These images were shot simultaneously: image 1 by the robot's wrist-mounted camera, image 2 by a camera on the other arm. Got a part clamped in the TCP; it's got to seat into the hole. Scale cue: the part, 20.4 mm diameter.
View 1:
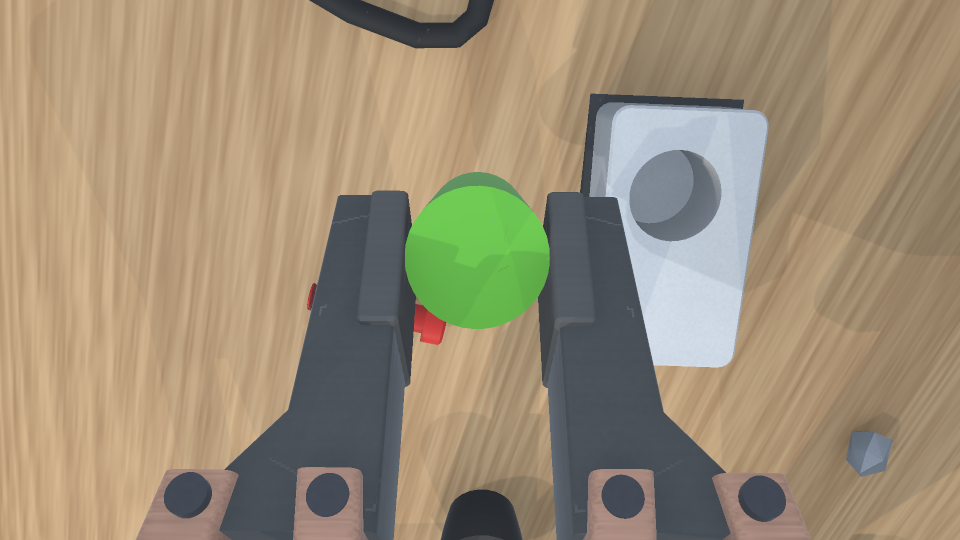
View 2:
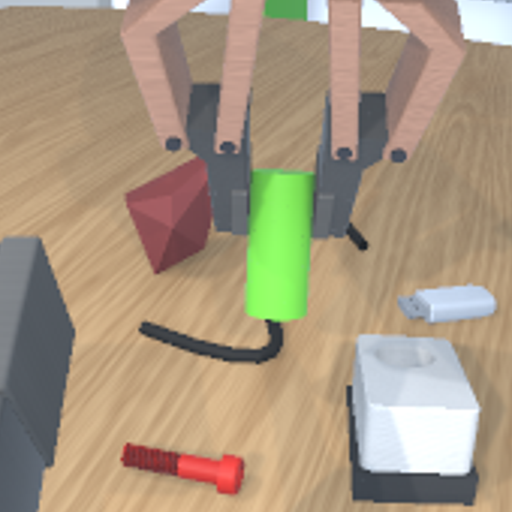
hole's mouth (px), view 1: (675,196)
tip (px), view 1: (477,221)
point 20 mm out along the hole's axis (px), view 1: (703,212)
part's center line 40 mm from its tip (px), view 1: (477,251)
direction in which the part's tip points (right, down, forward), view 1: [0.00, -0.18, 0.98]
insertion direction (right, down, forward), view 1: [0.00, -0.27, 0.96]
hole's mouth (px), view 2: (404,355)
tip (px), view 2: (275,312)
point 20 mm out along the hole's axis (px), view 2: (410,300)
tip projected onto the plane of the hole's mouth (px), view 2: (273,353)
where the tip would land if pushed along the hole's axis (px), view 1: (477,208)
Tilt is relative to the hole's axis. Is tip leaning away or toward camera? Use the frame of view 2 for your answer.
toward
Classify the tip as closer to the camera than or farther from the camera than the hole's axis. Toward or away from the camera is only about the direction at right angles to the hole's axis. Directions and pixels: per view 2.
closer
